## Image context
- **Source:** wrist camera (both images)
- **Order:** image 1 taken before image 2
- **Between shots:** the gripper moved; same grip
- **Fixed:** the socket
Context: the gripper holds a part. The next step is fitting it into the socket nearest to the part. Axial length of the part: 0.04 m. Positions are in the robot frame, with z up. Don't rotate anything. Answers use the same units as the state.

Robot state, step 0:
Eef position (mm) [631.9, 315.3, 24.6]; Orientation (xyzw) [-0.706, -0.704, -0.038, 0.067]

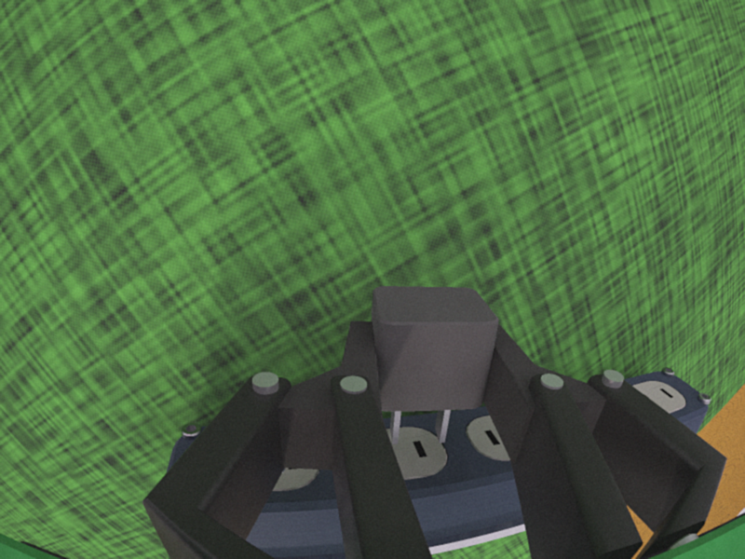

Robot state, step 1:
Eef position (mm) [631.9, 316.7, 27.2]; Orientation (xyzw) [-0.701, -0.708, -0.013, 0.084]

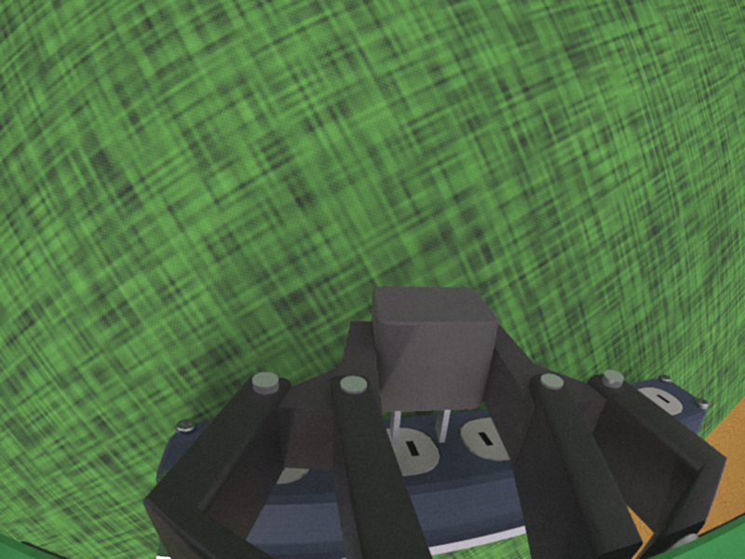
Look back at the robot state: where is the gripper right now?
[631.9, 316.7, 27.2]

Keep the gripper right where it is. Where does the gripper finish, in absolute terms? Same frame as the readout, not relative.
[631.9, 316.7, 27.2]

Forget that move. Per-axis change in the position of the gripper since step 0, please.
[0.0, 1.4, 2.6]
